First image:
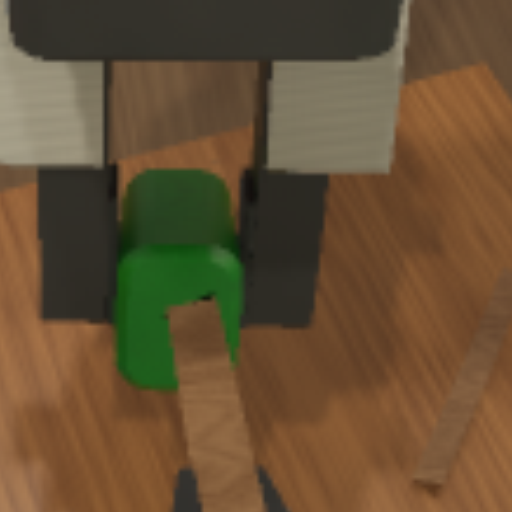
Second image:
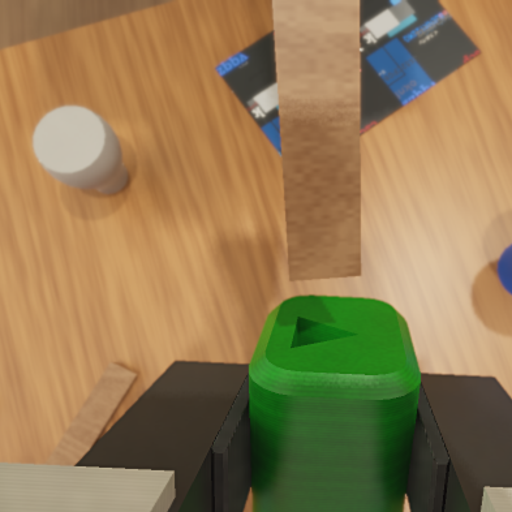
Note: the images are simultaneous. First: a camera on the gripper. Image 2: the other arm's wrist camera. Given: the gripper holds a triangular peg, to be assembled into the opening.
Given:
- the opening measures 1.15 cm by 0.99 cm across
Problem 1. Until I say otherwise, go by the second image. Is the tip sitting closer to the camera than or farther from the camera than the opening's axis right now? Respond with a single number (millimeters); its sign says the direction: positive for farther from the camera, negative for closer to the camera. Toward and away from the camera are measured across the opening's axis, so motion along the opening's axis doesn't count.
-6.5

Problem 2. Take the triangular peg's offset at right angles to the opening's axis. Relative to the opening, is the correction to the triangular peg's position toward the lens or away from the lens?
Away from the lens
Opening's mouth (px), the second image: [315, 332]

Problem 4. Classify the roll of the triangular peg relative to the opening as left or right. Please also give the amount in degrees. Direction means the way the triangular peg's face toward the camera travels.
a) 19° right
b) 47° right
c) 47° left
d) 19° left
d
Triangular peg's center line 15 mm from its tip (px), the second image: [318, 154]
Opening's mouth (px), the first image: [195, 317]

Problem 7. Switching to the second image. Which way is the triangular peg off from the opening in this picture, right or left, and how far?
Right, 0.6 mm
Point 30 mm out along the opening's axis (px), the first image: [199, 396]
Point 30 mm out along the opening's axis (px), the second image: [322, 124]
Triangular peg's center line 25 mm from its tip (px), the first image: [207, 387]

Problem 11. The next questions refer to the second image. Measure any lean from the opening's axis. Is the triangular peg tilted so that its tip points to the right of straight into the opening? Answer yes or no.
yes

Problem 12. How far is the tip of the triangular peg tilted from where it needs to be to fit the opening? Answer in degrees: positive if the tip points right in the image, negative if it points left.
+4°
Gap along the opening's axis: 11.9 mm
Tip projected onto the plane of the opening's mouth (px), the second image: [319, 352]
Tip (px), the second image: [322, 272]
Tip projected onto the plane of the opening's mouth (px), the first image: [191, 287]
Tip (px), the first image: [193, 315]

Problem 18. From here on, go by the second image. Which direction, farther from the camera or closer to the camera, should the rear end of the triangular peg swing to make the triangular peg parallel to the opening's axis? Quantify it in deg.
2° closer

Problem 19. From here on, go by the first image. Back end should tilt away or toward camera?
toward

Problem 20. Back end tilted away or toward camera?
away
